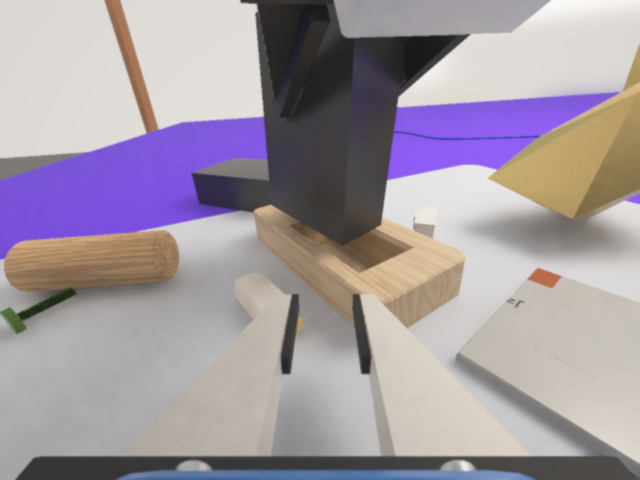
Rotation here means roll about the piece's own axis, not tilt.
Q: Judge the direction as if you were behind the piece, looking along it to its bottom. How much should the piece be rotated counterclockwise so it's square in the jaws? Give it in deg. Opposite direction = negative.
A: -22
